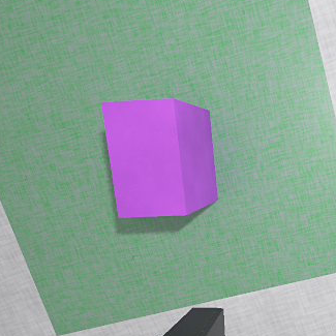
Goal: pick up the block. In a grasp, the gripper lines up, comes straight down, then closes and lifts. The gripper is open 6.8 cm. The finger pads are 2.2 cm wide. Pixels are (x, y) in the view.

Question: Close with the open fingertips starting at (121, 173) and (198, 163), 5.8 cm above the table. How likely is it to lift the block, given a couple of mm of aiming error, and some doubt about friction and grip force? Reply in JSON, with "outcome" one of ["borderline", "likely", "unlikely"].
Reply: {"outcome": "likely"}
